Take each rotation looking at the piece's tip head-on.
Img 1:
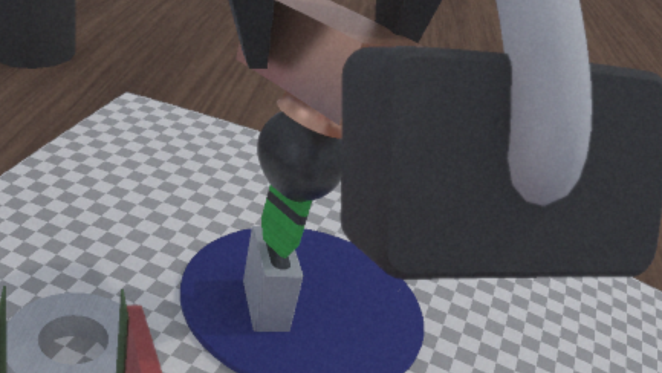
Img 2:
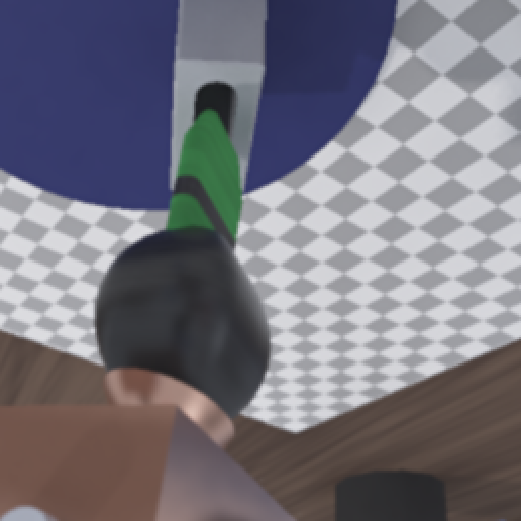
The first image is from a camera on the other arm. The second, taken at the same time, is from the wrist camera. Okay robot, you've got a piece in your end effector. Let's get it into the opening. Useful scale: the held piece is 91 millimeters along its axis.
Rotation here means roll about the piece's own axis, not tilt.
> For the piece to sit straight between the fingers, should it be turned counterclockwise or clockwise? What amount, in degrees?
counterclockwise, 26°
